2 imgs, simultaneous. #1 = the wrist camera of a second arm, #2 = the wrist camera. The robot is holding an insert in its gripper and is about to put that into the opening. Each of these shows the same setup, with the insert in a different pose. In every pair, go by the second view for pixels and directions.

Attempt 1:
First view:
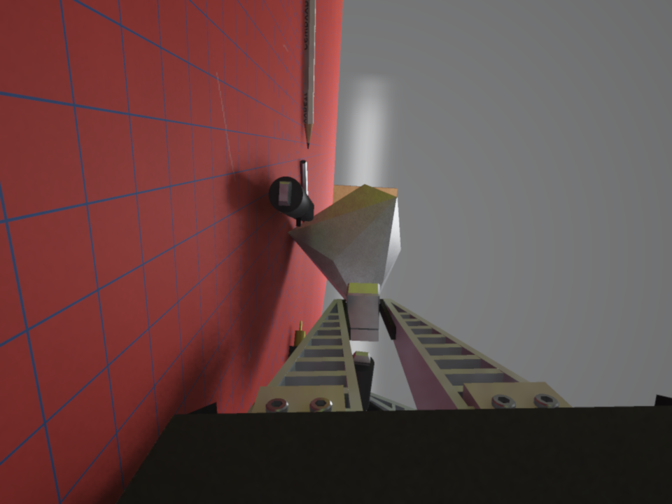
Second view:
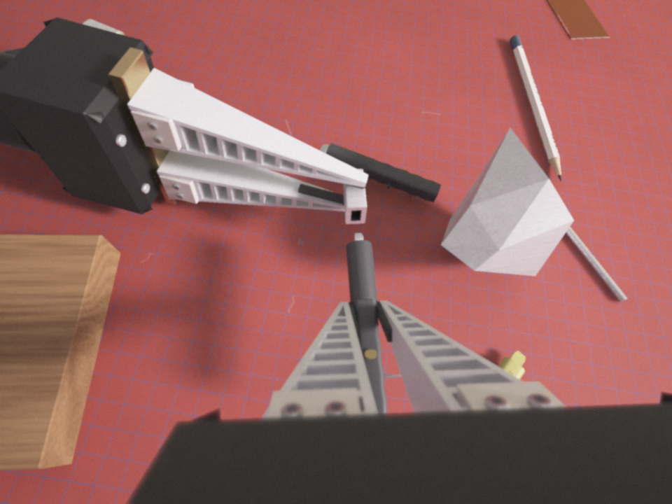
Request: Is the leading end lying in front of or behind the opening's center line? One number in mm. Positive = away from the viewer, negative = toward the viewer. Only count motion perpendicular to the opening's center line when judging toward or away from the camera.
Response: 0.5

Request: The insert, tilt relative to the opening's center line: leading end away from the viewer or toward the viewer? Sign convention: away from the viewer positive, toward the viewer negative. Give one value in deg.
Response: -5

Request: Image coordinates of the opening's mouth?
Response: (356, 215)

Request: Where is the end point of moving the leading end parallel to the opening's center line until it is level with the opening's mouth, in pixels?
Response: (356, 216)

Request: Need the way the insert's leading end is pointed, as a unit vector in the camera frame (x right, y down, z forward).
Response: [-0.06, -0.91, 0.41]

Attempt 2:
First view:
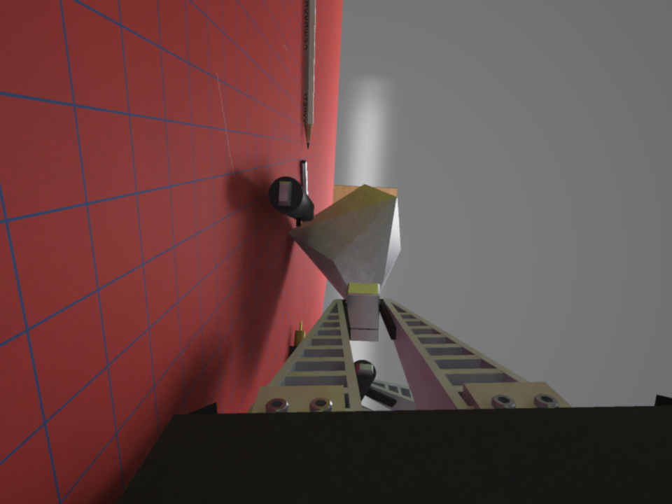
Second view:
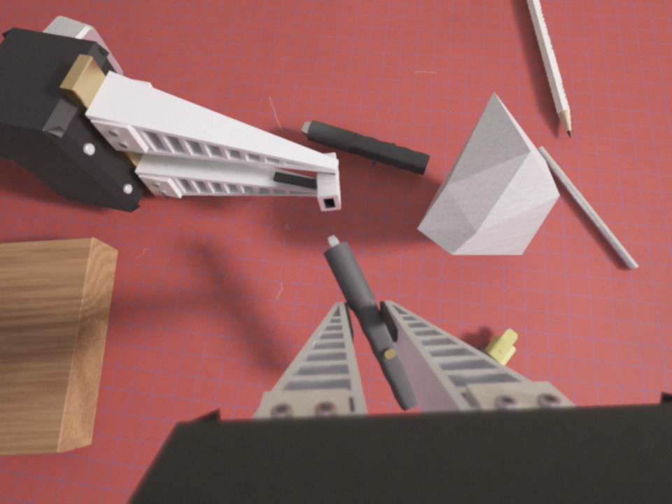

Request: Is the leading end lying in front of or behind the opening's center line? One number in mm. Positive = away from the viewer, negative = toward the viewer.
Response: -1.2

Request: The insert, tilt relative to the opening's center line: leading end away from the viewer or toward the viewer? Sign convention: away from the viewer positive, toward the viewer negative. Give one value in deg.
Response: -11

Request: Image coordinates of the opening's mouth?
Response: (329, 203)

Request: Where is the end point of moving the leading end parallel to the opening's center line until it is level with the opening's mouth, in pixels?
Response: (328, 202)

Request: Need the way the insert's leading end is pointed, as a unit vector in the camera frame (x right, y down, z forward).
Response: [-0.43, -0.88, 0.18]

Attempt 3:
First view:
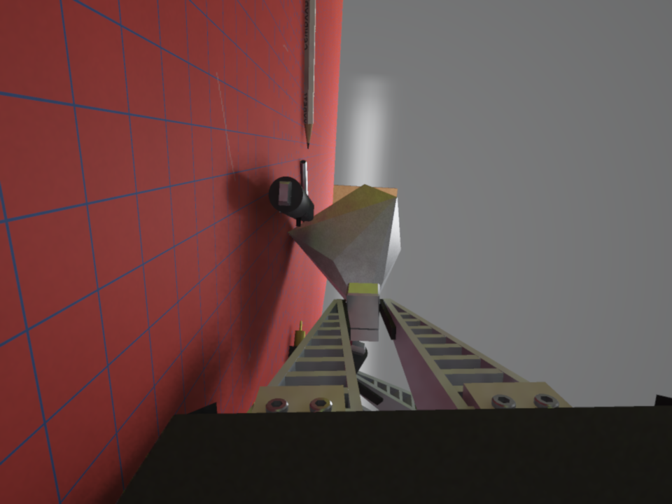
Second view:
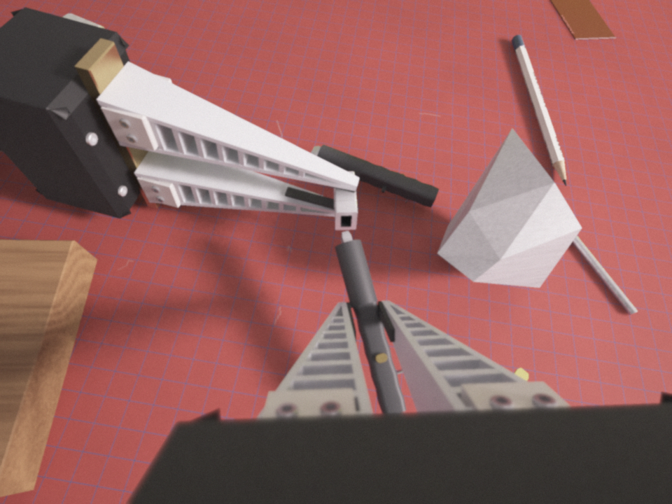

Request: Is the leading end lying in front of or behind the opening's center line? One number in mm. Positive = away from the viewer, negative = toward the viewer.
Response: 2.0

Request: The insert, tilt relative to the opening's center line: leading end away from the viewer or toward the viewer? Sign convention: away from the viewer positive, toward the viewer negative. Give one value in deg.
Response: -20

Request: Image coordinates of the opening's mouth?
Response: (346, 221)

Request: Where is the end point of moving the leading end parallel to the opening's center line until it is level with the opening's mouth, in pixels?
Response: (344, 224)

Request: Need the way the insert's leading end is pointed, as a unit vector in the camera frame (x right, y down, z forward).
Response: [-0.26, -0.95, 0.17]
